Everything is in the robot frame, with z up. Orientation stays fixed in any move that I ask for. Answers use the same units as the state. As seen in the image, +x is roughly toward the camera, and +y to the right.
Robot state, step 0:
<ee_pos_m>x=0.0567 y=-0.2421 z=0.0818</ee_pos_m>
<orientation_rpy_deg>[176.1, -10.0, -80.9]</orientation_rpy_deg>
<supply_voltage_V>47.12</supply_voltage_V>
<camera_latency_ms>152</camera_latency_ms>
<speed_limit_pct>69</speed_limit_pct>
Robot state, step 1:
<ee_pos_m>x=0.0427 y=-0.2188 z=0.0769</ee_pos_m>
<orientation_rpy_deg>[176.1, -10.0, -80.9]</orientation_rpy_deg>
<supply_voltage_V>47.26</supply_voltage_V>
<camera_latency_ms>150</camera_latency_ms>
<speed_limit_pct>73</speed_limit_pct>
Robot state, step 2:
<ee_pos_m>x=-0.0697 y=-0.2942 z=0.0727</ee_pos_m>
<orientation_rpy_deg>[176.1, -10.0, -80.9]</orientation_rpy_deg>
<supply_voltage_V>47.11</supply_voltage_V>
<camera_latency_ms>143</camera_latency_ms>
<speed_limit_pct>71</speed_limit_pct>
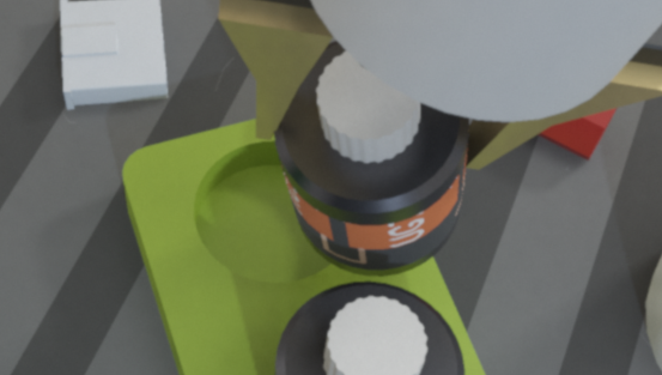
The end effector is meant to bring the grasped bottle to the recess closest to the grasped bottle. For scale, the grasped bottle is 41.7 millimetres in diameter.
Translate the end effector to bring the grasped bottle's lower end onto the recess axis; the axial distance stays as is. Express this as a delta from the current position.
x=-0.0037 y=-0.0261 z=0.0000
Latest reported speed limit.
71%
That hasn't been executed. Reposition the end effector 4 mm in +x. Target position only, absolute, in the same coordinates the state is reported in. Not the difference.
x=-0.0657 y=-0.2942 z=0.0727
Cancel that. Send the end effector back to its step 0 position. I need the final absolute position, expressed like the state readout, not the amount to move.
x=0.0567 y=-0.2421 z=0.0818
